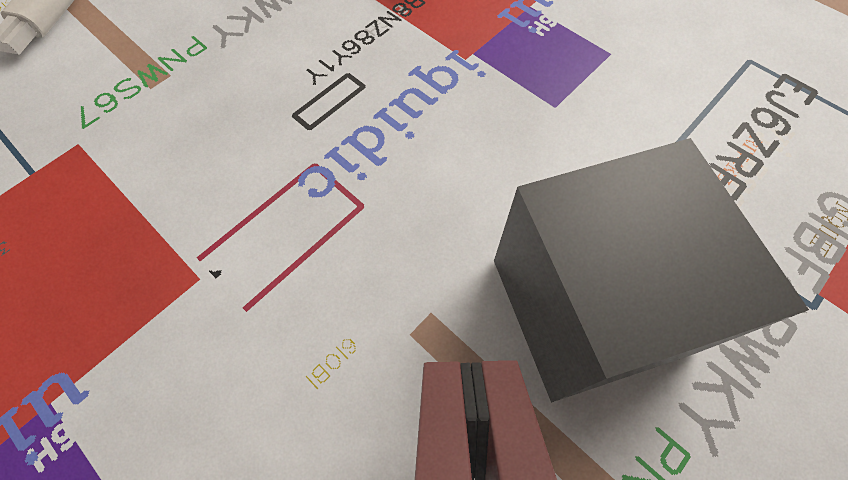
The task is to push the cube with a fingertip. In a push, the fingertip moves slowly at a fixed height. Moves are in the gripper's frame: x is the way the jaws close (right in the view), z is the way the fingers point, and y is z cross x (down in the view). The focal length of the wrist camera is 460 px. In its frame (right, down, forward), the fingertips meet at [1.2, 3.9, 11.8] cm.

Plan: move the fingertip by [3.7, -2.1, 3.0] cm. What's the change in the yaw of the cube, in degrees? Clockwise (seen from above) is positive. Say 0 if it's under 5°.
10

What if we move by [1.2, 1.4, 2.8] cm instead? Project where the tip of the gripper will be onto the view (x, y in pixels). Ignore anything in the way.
[498, 355]

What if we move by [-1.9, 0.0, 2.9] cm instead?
[400, 321]

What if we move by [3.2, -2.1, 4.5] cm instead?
[560, 233]
